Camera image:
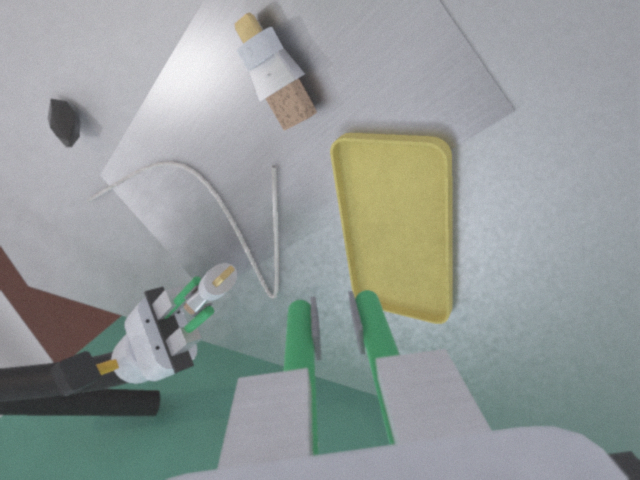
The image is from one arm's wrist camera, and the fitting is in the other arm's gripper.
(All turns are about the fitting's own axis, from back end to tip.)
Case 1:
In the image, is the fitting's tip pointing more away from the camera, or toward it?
Toward
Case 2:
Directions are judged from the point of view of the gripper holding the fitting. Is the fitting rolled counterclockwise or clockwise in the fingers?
Clockwise
